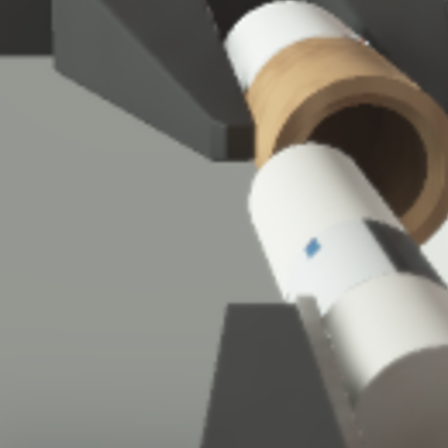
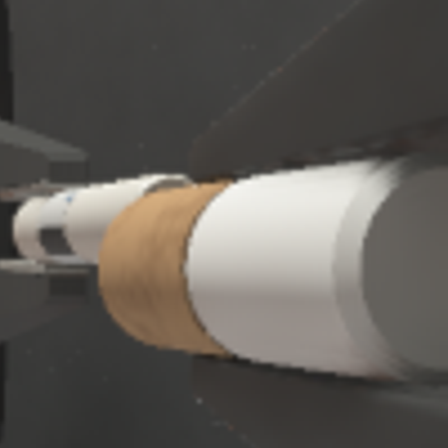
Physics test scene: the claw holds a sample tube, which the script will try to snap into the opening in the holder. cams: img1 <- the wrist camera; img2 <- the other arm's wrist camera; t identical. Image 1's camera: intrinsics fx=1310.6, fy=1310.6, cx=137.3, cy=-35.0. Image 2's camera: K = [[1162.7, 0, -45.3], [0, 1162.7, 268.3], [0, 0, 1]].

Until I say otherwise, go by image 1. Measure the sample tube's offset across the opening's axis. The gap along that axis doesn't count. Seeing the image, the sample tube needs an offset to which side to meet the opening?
The right

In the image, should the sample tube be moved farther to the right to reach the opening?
Yes

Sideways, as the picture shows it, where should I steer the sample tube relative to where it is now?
Further right

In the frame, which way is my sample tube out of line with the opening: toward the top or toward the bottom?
bottom

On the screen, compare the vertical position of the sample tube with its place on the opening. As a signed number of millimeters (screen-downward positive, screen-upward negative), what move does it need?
-2.1 mm
